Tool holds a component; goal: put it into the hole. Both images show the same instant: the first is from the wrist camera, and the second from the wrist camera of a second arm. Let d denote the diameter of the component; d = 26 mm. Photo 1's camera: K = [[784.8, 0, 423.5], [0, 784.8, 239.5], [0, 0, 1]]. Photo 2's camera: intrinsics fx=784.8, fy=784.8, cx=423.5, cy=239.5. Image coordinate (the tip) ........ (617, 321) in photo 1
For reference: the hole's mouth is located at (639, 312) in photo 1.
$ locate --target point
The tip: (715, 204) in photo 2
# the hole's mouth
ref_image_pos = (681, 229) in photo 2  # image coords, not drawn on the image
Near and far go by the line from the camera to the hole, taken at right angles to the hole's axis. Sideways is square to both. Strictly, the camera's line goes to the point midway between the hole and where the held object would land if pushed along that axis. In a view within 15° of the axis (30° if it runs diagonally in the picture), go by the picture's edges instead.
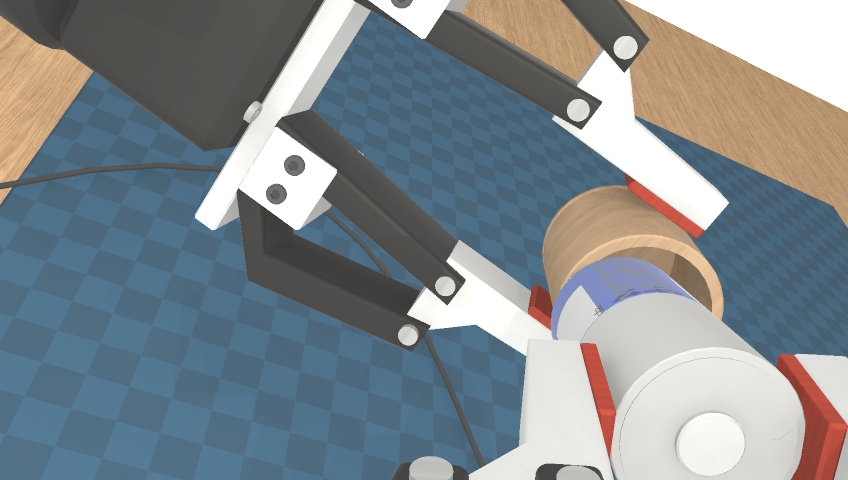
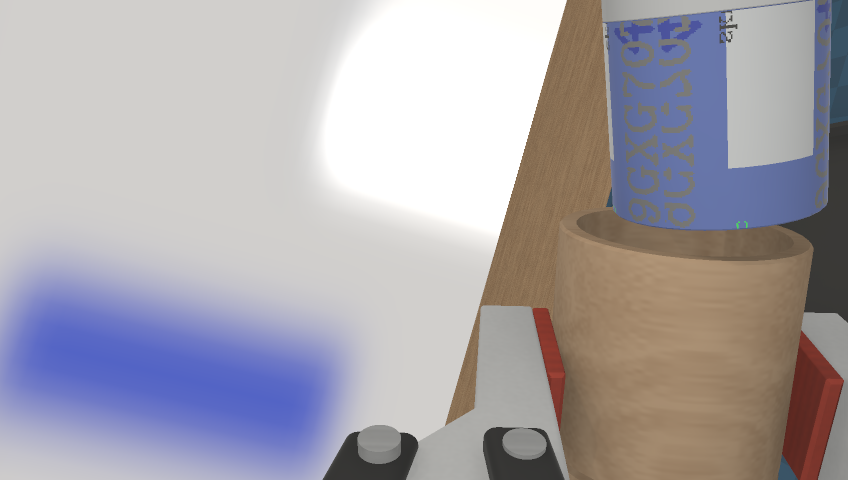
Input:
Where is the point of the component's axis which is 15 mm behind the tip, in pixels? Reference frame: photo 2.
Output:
(713, 88)
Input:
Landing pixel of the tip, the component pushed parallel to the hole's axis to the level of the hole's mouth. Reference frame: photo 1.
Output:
(613, 311)
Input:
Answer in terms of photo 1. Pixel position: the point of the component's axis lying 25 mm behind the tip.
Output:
(654, 369)
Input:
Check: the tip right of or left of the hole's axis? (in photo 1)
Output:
Left
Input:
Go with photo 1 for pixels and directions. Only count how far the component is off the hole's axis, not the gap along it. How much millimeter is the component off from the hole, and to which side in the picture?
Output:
4.5 mm to the left
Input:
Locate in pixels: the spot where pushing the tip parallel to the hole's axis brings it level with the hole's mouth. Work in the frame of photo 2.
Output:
(711, 237)
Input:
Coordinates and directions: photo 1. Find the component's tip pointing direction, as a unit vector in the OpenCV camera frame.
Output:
[0.00, -0.22, 0.98]
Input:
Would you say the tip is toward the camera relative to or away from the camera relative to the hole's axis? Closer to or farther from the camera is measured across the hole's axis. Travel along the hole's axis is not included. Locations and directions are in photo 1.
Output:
Toward
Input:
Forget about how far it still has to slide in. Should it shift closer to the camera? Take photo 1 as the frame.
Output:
No
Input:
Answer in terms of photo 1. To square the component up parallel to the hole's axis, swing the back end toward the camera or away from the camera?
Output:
Away
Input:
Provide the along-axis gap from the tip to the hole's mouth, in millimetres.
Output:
4.4
